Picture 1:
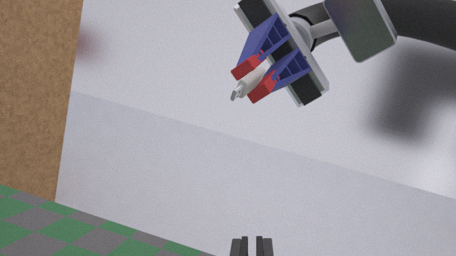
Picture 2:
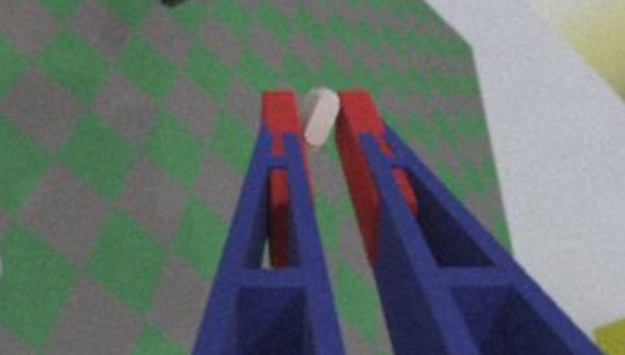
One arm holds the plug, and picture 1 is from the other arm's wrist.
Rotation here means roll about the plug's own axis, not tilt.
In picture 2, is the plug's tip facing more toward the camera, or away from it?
away
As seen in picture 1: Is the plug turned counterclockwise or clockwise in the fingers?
counterclockwise
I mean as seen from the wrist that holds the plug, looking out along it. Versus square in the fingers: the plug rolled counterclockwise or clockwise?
clockwise
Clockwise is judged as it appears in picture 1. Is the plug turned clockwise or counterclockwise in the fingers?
counterclockwise
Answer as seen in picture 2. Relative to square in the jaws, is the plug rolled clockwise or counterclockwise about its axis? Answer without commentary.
clockwise
